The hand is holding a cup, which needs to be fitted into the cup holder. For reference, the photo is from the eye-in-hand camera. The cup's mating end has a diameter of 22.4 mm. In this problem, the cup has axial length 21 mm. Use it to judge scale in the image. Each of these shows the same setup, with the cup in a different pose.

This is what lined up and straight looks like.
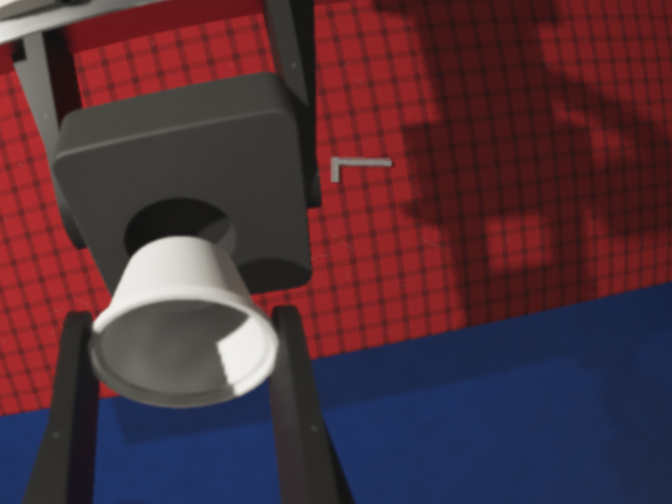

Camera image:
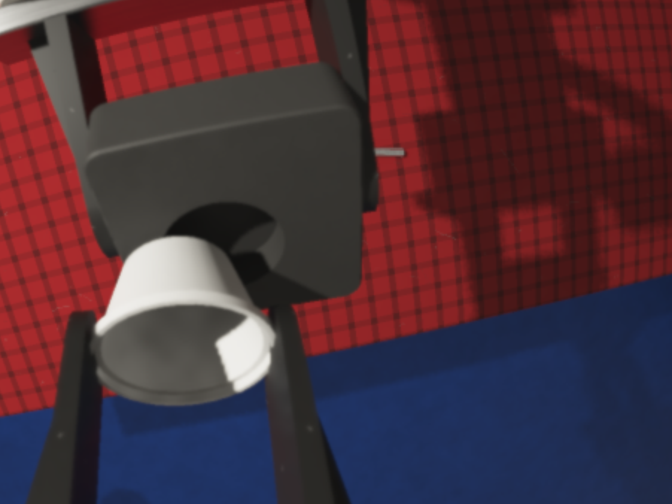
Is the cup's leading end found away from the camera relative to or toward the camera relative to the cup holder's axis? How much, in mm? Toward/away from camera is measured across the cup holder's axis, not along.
6 mm away
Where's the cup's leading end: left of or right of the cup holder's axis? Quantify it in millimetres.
10 mm left
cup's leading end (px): [177, 275]
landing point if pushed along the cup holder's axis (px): [177, 273]

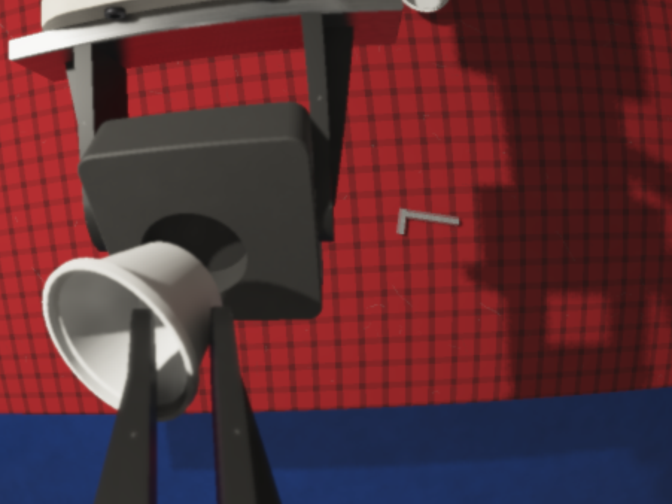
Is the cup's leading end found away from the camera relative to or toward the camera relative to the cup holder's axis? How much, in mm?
3 mm toward
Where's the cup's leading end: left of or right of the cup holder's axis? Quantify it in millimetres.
2 mm left
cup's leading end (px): [174, 291]
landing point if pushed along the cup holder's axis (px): [187, 245]

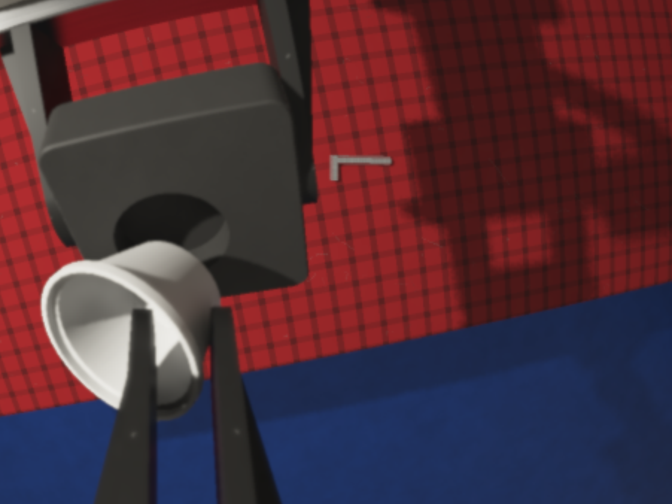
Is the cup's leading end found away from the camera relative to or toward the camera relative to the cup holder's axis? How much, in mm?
5 mm away
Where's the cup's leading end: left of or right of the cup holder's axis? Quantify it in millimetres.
0 mm
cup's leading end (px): [172, 289]
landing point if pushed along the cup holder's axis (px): [172, 255]

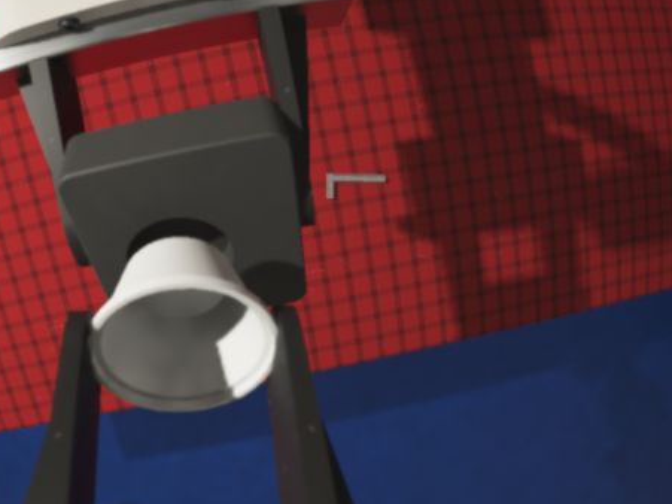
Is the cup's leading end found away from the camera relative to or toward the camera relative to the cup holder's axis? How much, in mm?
5 mm toward
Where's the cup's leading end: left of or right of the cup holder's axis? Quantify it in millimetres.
0 mm
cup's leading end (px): [178, 280]
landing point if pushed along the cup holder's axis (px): [177, 241]

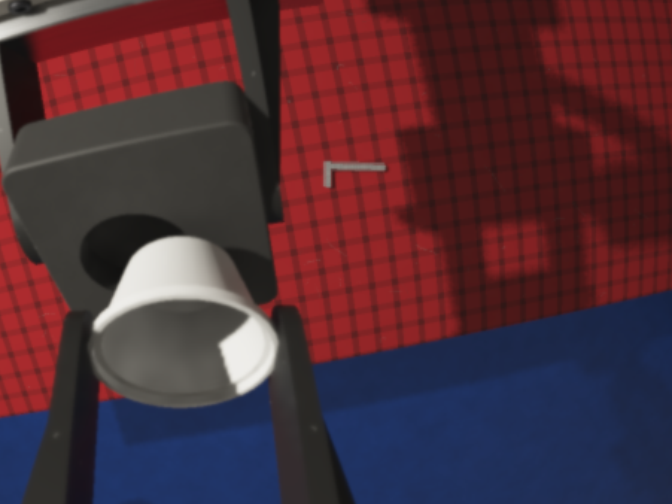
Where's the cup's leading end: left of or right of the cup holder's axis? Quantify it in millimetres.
9 mm right
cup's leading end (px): [181, 276]
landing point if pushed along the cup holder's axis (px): [180, 258]

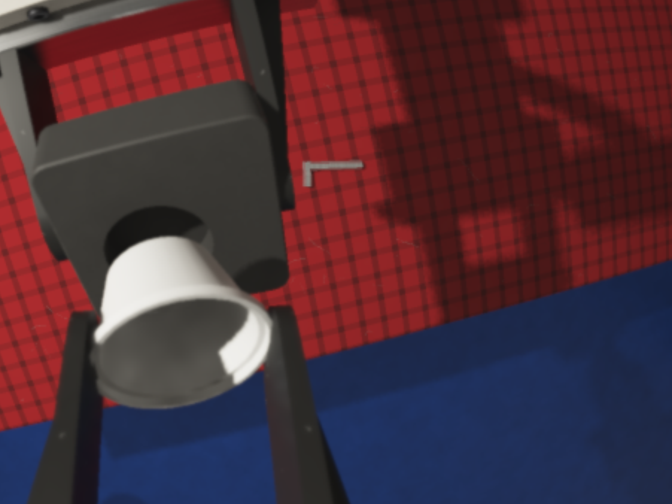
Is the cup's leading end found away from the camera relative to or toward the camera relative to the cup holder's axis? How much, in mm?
3 mm toward
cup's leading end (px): [161, 277]
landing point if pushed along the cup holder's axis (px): [158, 238]

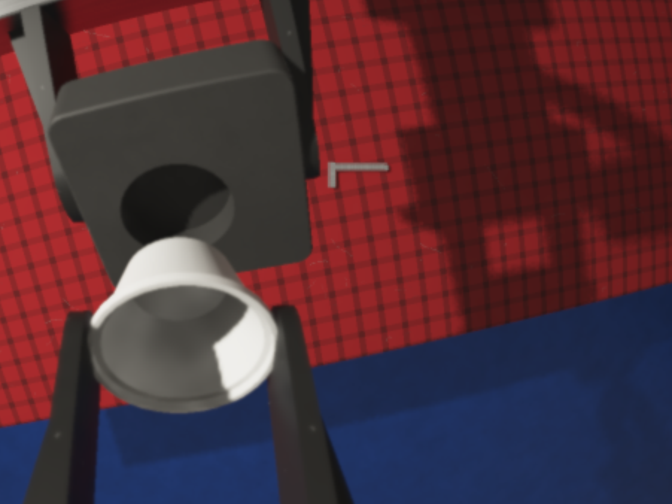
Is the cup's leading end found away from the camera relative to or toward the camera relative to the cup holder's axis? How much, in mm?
8 mm away
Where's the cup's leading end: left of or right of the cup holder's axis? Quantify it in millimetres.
0 mm
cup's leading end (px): [178, 281]
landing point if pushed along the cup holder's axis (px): [177, 239]
